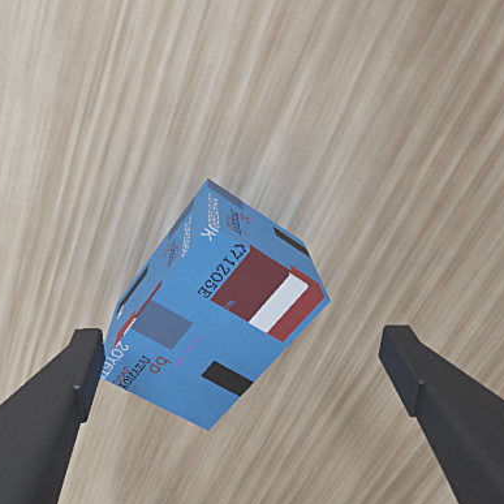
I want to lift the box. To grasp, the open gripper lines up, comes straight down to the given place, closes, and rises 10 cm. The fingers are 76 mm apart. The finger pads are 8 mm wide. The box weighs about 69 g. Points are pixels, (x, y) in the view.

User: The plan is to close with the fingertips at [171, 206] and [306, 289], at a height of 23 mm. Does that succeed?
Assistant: Yes.
